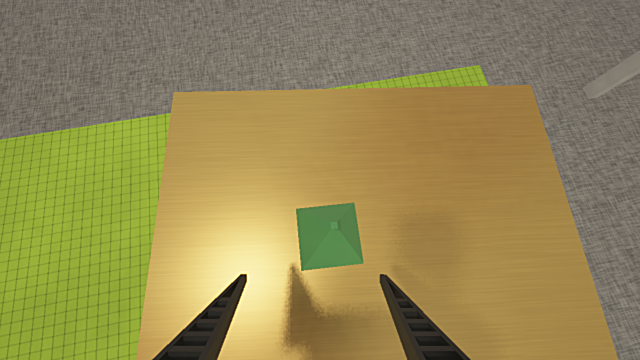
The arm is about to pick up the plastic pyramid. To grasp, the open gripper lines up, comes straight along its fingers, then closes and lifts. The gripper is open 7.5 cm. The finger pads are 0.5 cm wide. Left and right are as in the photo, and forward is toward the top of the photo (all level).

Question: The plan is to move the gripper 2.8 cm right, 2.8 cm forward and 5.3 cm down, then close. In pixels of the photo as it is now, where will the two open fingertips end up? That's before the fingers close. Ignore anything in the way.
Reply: [302, 235] and [397, 236]

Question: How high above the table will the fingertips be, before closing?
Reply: 2.5 cm

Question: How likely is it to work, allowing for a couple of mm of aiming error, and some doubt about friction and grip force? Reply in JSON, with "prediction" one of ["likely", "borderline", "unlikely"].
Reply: {"prediction": "likely"}
